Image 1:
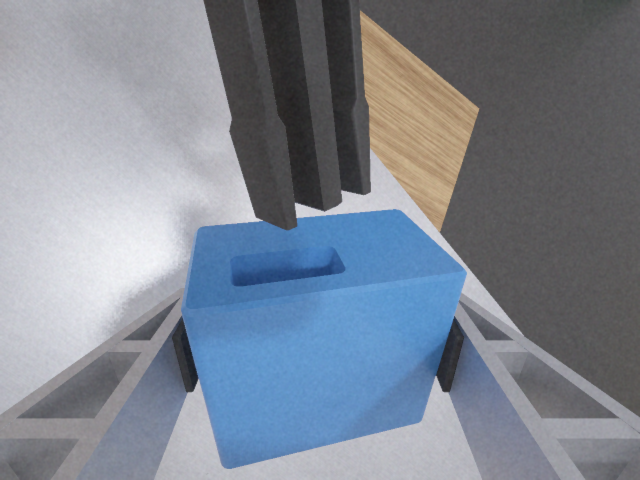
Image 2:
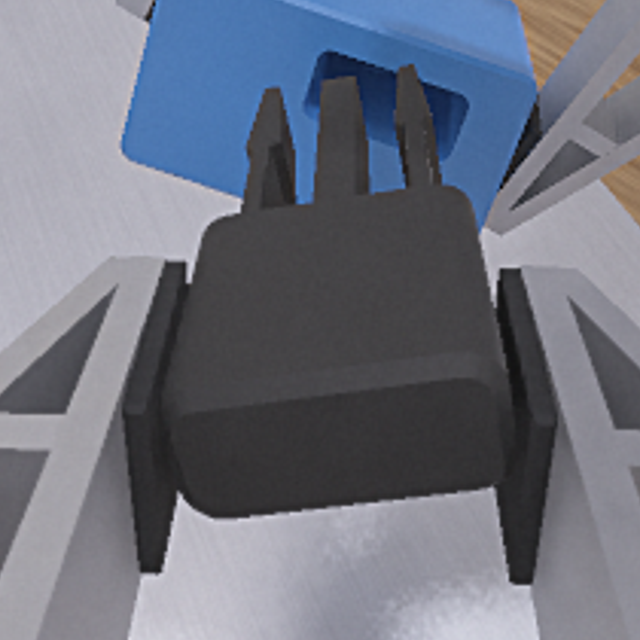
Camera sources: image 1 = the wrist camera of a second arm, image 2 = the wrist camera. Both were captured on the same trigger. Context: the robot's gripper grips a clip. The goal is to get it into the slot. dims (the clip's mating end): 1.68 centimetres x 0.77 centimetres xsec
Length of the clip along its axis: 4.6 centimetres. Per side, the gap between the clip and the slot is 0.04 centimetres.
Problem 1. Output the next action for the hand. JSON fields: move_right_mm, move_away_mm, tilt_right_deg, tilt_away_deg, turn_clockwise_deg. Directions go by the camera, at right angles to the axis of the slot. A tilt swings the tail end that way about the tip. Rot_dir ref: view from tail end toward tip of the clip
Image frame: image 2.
{"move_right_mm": 3.9, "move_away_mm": 2.0, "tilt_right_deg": -7, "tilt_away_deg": -5, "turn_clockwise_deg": 28}
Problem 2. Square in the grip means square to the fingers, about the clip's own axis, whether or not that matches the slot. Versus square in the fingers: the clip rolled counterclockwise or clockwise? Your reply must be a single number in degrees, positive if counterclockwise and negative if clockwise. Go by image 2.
11
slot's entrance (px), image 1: [287, 264]
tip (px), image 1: [314, 204]
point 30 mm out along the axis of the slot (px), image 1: [278, 41]
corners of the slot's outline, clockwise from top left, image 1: [230, 256], [333, 245], [348, 272], [230, 287]
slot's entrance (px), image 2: [384, 106]
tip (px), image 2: [345, 110]
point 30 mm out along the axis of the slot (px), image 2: [358, 219]
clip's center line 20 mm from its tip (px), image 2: [343, 215]
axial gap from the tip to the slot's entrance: 11 mm
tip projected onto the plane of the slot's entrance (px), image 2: [356, 80]
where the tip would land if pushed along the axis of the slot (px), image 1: [314, 267]
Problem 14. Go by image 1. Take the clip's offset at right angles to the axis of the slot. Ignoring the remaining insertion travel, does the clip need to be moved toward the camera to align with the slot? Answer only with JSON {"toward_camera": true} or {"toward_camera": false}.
{"toward_camera": false}
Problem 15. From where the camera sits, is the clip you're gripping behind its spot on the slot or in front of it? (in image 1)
In front
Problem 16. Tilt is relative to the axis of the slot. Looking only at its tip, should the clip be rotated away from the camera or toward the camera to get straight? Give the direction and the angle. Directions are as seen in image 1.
Away from the camera, 4°
